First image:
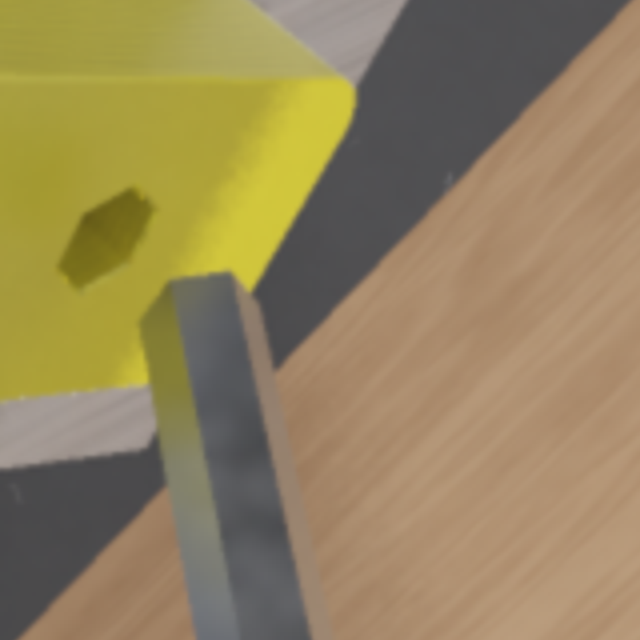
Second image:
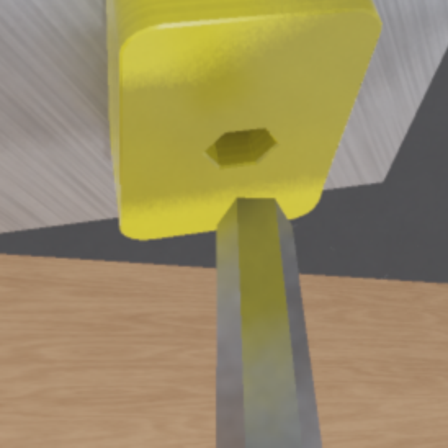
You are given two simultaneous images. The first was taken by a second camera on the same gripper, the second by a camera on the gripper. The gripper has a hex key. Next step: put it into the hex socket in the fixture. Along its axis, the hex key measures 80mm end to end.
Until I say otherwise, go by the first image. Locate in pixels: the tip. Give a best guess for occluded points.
(196, 308)
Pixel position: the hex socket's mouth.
(107, 240)
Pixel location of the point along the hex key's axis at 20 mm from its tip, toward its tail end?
(235, 497)
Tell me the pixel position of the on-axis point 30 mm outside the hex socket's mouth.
(351, 471)
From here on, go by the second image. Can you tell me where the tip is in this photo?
(254, 222)
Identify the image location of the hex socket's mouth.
(241, 149)
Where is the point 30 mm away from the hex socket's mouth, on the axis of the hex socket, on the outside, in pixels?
(297, 388)
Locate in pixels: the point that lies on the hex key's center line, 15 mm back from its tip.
(259, 307)
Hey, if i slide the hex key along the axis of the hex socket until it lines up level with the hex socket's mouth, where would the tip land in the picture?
(239, 157)
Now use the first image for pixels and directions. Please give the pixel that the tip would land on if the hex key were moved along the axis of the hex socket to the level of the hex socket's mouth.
(124, 240)
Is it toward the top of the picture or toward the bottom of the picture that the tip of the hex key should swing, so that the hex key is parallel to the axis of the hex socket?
Down
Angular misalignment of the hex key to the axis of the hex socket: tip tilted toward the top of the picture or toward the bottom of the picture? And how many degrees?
22.9° up
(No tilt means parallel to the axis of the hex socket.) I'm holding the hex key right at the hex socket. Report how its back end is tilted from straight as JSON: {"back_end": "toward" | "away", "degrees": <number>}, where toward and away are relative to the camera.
{"back_end": "toward", "degrees": 19.7}
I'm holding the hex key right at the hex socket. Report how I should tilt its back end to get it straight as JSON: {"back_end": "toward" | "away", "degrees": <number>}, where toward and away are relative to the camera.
{"back_end": "away", "degrees": 19.7}
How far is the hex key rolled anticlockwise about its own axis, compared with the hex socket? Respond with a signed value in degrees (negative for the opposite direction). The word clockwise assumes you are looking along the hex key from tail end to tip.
1.2
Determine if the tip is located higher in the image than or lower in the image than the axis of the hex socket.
Higher
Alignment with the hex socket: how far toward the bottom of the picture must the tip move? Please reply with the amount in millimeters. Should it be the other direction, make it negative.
1
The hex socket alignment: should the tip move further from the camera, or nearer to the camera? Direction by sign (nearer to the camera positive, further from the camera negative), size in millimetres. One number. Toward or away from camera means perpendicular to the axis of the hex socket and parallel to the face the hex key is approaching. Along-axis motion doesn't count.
2
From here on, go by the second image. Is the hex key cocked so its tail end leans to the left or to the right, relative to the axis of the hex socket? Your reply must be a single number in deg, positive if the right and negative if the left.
-5.5
